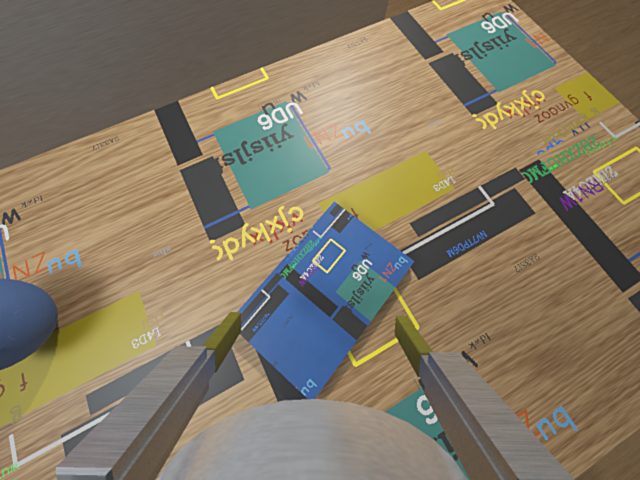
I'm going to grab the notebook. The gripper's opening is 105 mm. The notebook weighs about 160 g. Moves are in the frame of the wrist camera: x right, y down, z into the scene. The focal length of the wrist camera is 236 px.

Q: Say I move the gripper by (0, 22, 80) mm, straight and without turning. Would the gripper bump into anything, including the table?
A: Yes

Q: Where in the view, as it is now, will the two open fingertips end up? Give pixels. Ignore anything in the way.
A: (267, 316) and (369, 318)

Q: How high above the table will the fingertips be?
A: -18 mm

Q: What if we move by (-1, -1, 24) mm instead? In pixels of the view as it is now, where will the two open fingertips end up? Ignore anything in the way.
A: (249, 309) and (383, 312)

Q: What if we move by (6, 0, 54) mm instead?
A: (267, 301) and (383, 304)
